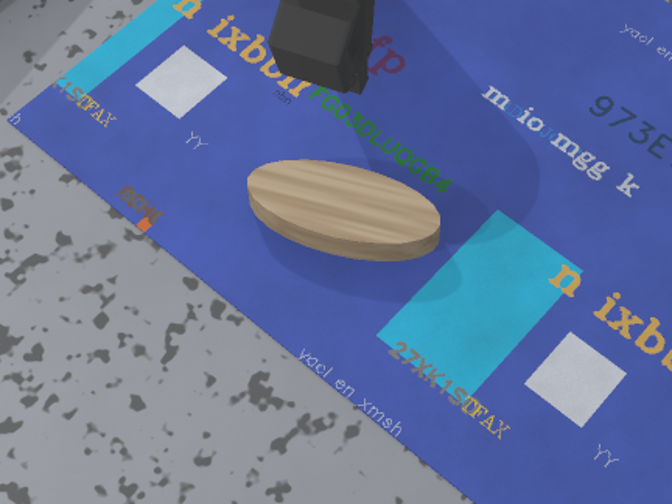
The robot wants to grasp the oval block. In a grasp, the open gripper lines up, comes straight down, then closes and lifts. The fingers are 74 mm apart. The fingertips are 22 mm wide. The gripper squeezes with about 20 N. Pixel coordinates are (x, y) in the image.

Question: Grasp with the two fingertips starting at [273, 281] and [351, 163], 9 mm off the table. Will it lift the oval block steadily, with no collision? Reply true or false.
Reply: true
